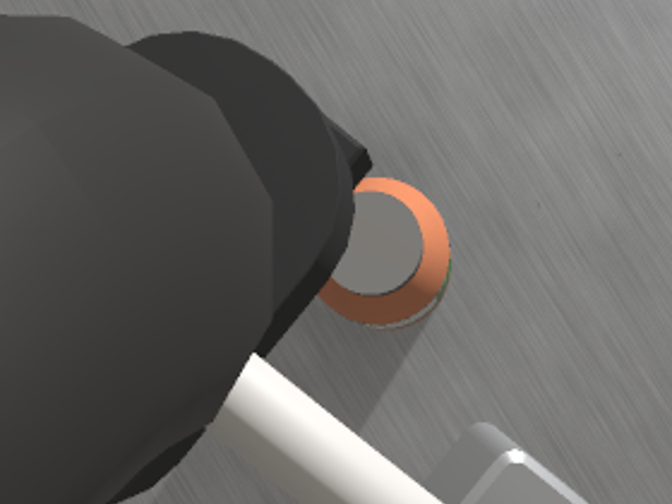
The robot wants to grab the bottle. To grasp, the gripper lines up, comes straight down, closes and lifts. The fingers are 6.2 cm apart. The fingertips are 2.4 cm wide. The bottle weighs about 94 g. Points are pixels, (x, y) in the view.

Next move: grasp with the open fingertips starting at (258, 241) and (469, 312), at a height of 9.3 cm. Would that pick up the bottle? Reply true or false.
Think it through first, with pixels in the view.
Way in: clear.
The fingers overlap it by 1.9 cm from their tips.
Width at the pads: 2.7 cm
Once gripped, the pads press on it head-on.
Weight: about 94 g
Center of mass: (380, 256), 0.6 cm horizontally from the middle of where it's gripped
The pads can hold that.
Answer: true
